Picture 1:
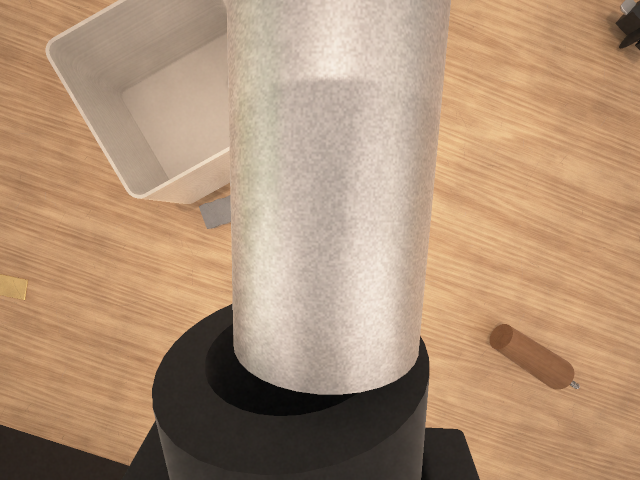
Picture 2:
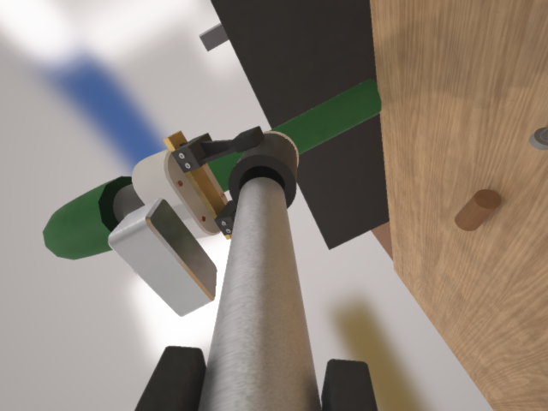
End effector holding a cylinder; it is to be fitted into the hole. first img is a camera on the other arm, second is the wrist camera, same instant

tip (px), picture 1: (326, 333)
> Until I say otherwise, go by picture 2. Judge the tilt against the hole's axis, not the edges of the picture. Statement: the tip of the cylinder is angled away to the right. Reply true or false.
false
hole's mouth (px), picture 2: (262, 188)
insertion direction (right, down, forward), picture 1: [0.03, 0.96, 0.27]
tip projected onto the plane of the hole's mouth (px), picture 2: (262, 196)
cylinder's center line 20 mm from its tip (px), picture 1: (330, 211)
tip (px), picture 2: (262, 198)
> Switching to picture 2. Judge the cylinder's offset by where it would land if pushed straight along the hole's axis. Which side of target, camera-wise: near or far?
Far.
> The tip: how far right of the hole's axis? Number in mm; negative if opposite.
1.9
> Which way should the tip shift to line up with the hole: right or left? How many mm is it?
1.9 mm left
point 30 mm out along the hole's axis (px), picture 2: (254, 211)
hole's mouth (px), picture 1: (297, 342)
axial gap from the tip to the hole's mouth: 3.2 mm
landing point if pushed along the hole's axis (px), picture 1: (327, 350)
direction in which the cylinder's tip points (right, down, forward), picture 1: [-0.03, 0.99, 0.16]
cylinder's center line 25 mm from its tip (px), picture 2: (262, 219)
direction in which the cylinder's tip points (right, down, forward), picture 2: [-0.07, -0.48, 0.88]
